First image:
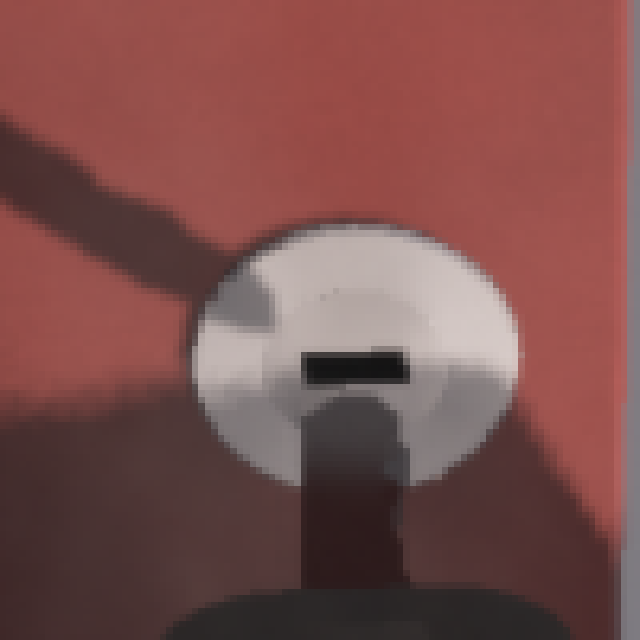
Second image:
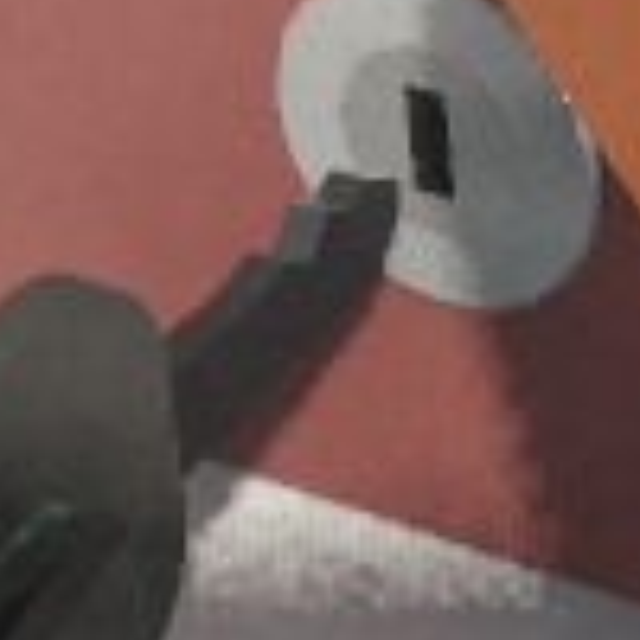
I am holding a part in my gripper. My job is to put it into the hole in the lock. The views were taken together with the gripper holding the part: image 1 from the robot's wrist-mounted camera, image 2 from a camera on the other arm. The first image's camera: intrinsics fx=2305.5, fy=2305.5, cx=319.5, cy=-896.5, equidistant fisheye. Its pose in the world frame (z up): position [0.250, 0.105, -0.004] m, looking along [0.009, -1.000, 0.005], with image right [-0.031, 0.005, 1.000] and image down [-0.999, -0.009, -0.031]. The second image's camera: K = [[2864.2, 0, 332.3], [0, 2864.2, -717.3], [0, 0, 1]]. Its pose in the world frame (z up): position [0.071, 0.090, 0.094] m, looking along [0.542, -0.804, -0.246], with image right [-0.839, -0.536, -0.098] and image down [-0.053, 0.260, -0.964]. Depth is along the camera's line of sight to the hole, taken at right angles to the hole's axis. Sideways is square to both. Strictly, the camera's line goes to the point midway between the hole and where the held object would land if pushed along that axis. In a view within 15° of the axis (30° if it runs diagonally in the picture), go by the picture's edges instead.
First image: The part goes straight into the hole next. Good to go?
Yes. It's lined up and straight, so guide it straight in.
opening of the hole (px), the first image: (355, 367)
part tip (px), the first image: (356, 409)
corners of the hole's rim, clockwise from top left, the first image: (301, 352), (407, 348), (408, 383), (302, 386)
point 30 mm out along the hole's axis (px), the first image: (364, 607)
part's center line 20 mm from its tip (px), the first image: (361, 571)
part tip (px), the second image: (380, 191)
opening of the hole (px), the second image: (429, 142)
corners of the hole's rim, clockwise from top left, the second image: (403, 84), (445, 93), (455, 201), (414, 190)
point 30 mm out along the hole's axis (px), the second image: (151, 417)
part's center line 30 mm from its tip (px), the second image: (86, 483)
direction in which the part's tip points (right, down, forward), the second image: [0.53, -0.26, 0.80]
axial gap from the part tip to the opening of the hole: 6.0 mm
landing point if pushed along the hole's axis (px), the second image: (429, 143)
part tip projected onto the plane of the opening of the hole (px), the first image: (354, 367)
